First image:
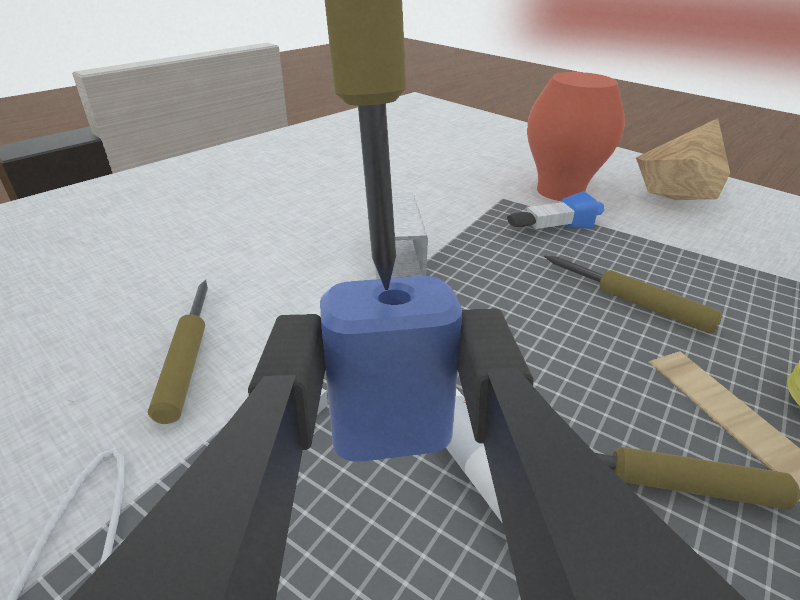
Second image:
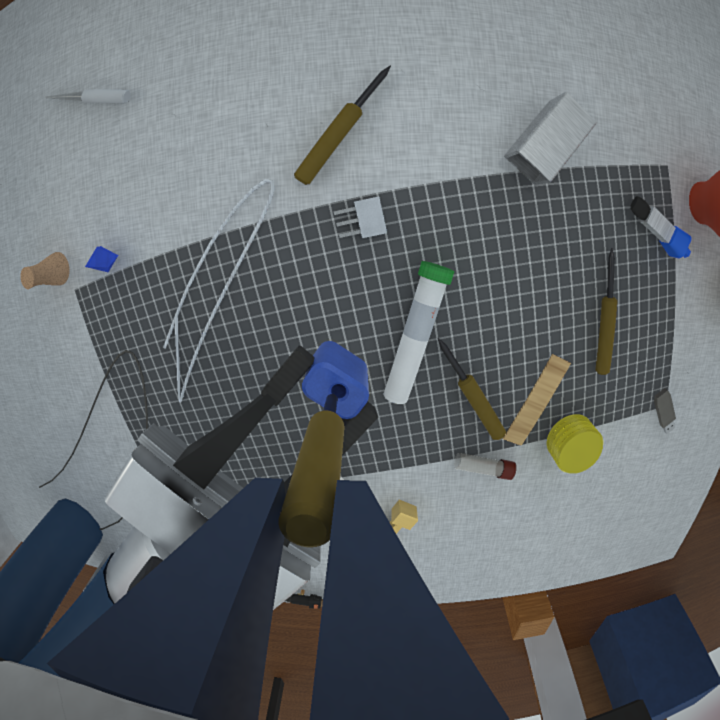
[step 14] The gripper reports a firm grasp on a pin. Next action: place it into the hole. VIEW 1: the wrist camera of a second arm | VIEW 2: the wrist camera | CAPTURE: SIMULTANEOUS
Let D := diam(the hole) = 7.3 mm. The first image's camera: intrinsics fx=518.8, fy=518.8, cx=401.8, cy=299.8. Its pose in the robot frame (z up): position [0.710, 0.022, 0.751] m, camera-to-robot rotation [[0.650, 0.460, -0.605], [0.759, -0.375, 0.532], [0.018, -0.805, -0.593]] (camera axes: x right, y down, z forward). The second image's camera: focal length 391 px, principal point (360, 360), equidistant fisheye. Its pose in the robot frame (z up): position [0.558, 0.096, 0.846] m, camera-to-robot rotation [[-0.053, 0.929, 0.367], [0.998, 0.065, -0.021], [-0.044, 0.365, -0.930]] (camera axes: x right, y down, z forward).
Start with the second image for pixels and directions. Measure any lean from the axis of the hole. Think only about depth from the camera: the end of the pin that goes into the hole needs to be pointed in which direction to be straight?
Toward the camera

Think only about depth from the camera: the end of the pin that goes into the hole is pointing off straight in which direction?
Away from the camera
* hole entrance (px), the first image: (394, 293)
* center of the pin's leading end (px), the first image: (386, 289)
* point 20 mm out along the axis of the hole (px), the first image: (393, 208)
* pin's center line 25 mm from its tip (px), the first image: (377, 174)
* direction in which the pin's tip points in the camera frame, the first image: [0.06, 0.88, 0.46]
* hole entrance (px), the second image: (338, 392)
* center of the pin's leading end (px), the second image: (333, 394)
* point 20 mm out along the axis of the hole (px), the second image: (336, 410)
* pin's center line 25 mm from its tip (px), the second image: (329, 412)
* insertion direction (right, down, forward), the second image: [0.00, -0.30, 0.95]
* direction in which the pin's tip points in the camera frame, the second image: [-0.01, -0.21, 0.98]
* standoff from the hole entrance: 2.1 mm
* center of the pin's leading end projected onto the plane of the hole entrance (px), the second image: (333, 392)
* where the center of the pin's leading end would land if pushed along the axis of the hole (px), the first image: (386, 297)

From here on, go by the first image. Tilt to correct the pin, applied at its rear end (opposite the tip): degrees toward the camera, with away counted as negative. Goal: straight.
4°

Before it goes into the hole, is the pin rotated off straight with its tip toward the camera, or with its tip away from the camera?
It's rotated with its tip toward the camera.
